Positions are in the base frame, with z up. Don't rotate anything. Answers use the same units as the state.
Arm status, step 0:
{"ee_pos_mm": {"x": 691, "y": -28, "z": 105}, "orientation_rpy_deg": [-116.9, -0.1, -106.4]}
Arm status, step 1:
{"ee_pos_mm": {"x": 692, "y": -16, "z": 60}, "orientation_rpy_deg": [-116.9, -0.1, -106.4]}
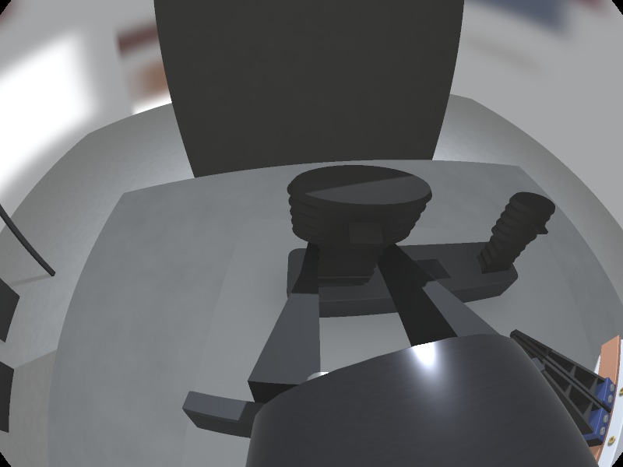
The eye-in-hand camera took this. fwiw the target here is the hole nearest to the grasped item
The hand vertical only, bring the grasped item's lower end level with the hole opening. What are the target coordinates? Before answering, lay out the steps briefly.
Now at {"x": 692, "y": -16, "z": 60}
Move by {"x": 0, "y": 0, "z": -2}
x: 692 + 0 = 692
y: -16 + 0 = -16
z: 60 - 2 = 58
=> {"x": 692, "y": -16, "z": 58}
